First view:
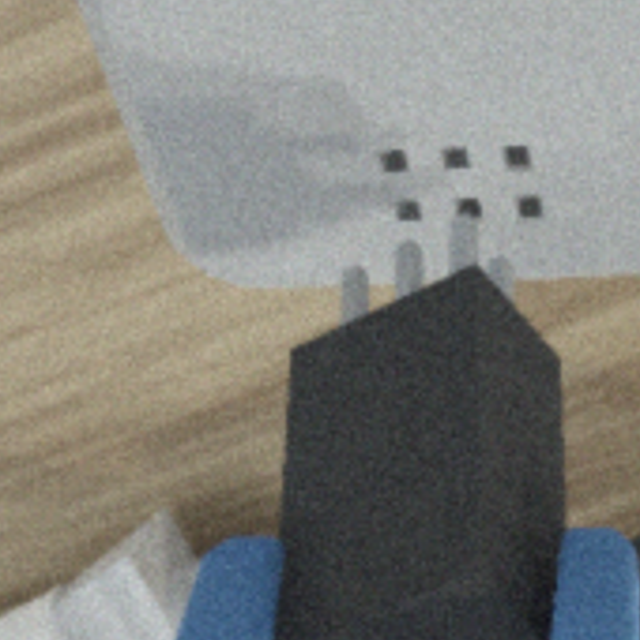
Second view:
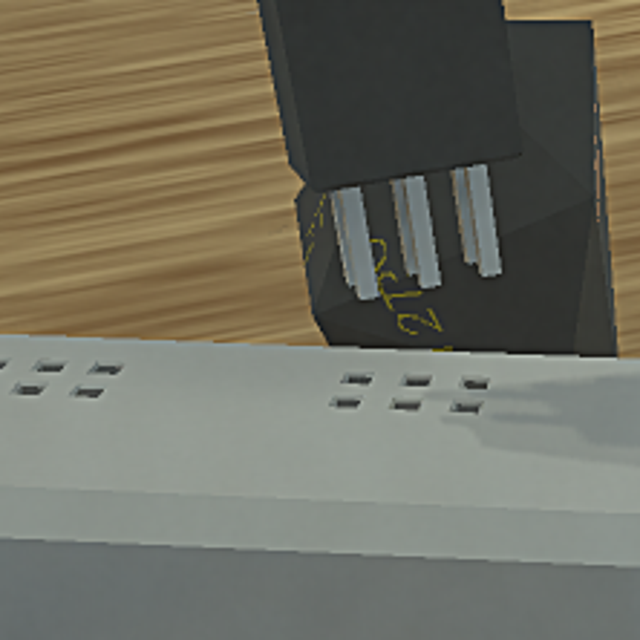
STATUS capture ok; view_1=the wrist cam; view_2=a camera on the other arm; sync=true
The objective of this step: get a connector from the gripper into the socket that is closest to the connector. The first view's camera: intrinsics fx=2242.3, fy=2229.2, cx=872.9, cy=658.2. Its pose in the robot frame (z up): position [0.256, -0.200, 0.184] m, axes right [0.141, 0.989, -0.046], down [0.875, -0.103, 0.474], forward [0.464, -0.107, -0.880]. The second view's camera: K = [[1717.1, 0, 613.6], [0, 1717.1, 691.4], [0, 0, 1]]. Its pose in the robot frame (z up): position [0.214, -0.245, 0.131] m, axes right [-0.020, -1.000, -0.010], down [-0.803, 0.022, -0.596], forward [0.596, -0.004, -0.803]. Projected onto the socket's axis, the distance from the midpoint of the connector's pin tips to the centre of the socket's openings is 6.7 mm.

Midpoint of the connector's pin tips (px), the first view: (428, 269)
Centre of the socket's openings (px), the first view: (460, 186)
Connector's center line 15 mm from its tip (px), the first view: (425, 470)
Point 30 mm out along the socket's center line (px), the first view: (370, 572)
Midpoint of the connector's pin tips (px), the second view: (423, 278)
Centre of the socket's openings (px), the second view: (411, 391)
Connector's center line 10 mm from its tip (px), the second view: (392, 94)
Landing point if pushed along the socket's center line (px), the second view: (428, 389)
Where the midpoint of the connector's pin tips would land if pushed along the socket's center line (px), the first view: (446, 193)
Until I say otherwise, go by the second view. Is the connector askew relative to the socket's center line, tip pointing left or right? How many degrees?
7 degrees right
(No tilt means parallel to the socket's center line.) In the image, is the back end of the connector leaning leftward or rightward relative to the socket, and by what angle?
Leftward, 7°
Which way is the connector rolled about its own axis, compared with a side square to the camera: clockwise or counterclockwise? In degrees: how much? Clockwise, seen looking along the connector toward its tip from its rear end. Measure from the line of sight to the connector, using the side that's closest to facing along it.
10 degrees counterclockwise
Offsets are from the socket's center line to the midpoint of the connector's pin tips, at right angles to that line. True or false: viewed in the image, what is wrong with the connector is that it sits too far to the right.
True
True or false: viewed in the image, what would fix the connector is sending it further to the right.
False
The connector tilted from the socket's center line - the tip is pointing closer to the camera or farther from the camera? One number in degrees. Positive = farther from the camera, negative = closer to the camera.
-5
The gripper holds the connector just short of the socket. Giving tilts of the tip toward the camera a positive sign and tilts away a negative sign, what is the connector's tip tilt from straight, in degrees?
+5°
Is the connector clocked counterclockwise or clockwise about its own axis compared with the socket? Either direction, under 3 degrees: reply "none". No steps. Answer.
Counterclockwise
